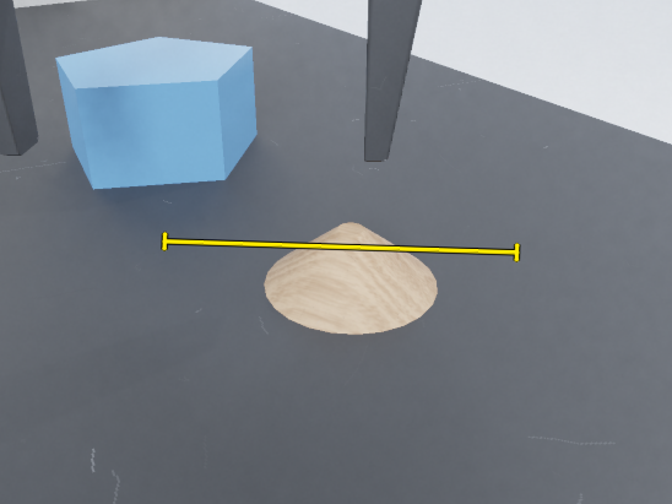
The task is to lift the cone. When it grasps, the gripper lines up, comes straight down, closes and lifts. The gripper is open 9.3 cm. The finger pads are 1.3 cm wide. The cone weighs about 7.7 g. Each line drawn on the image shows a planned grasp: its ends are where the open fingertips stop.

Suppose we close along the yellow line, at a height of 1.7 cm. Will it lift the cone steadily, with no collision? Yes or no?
No
